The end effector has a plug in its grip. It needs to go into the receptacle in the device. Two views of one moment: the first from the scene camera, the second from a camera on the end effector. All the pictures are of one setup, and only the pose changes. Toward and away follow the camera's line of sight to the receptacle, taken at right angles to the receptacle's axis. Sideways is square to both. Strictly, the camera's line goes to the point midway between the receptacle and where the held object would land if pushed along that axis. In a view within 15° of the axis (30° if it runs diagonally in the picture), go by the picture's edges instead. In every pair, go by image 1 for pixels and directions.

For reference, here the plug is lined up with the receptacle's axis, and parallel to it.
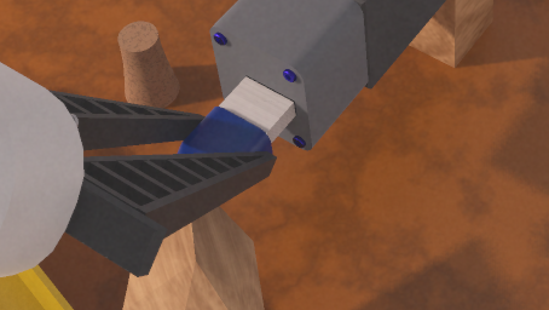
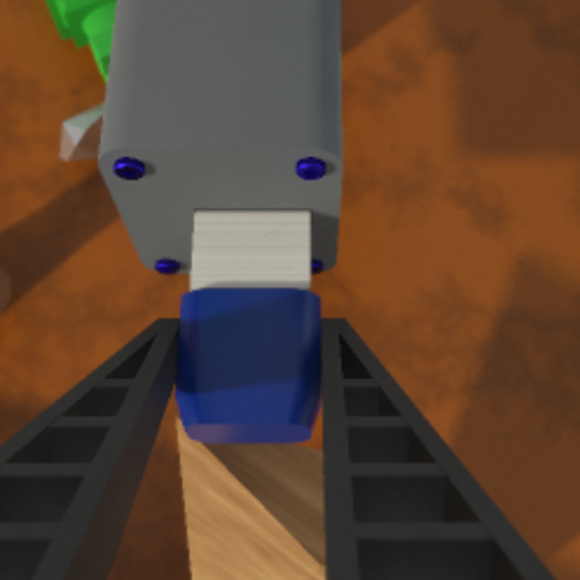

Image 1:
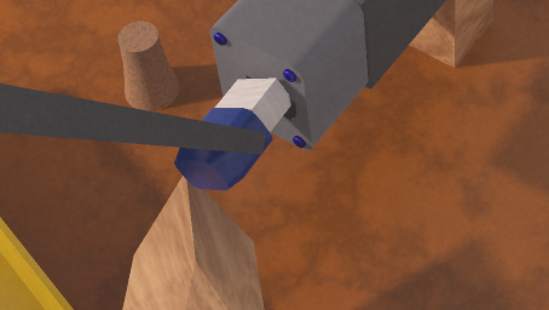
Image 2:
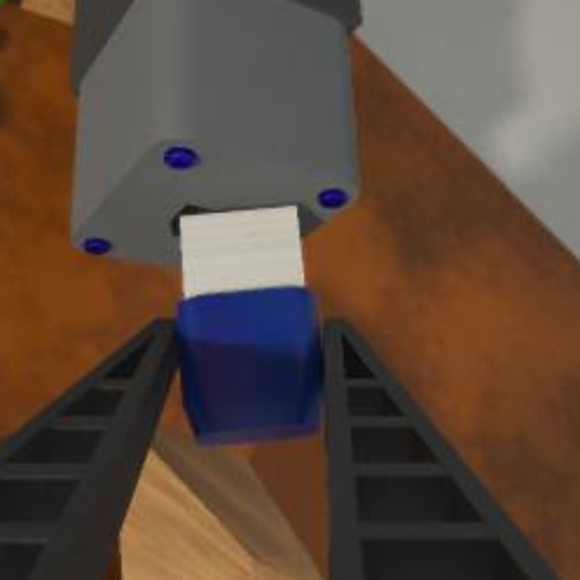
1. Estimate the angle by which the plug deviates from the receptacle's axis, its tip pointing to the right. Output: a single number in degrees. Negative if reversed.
-3.2
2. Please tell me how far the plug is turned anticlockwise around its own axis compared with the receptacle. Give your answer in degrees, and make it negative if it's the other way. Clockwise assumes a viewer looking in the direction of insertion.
+33.3
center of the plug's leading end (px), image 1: (267, 91)
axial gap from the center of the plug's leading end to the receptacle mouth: 1.8 mm

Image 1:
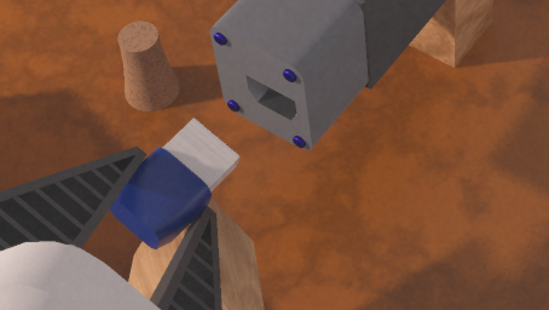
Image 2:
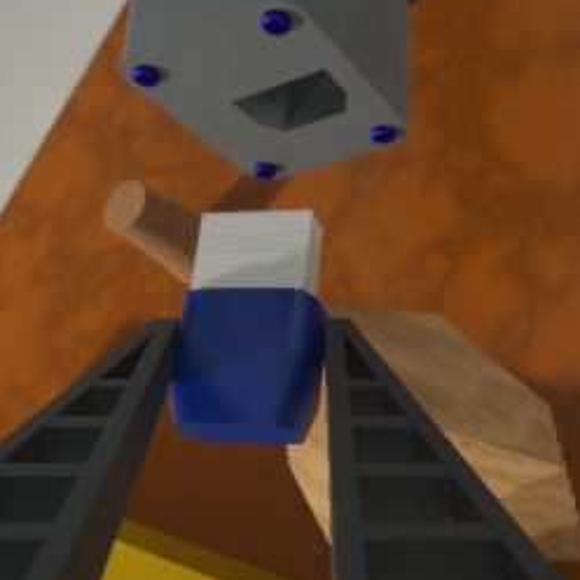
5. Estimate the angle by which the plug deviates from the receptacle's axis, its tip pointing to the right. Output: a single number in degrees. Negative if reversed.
+3.1
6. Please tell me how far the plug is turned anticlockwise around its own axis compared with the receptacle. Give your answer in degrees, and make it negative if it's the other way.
-17.9
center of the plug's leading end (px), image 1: (214, 144)
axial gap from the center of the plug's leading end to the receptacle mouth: 26.9 mm

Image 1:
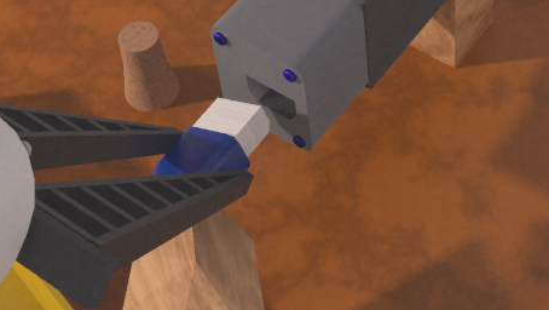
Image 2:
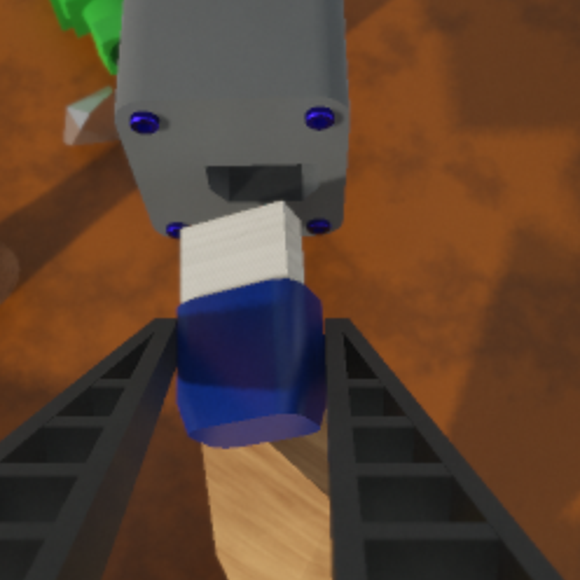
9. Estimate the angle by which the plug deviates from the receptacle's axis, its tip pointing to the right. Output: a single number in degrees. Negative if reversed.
-1.2
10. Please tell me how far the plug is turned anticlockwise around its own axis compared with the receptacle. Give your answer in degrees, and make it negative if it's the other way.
+22.3
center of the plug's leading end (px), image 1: (247, 114)
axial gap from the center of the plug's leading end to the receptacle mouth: 10.4 mm

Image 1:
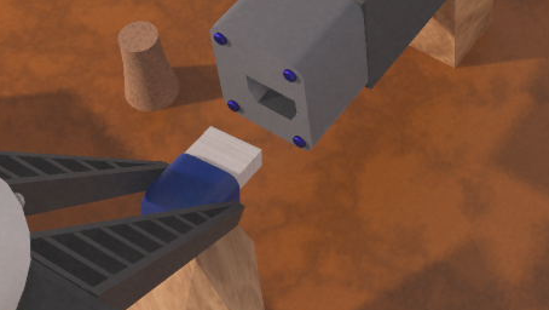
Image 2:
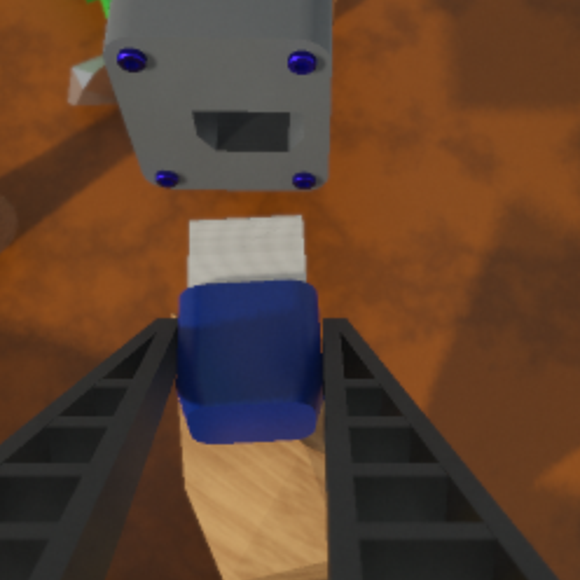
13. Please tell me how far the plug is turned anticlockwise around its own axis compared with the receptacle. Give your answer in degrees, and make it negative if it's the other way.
0.0
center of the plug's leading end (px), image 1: (236, 150)
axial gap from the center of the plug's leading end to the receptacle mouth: 22.6 mm
